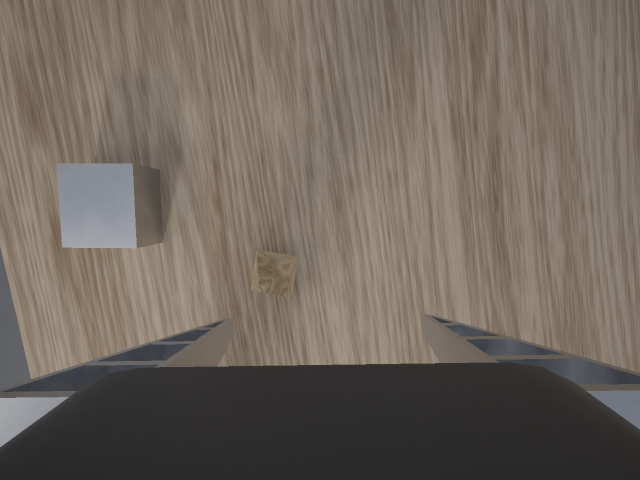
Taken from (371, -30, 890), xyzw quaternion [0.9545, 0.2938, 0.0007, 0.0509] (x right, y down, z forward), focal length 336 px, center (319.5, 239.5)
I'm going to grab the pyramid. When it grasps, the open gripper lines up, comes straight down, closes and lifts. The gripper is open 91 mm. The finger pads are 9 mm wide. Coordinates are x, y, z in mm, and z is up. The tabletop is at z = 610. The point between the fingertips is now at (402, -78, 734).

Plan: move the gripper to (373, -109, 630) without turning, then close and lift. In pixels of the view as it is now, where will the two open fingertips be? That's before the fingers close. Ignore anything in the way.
(218, 292) and (332, 289)

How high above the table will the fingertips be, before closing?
20 mm

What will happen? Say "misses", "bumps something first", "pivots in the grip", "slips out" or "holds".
holds
